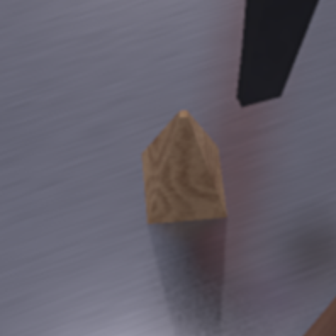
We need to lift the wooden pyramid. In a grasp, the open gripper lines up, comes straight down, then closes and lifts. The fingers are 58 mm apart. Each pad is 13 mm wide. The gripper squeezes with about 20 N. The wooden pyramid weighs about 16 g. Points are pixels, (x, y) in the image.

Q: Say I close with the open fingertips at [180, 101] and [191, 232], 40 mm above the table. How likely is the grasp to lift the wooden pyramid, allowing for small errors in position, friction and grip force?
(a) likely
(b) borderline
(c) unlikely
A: a
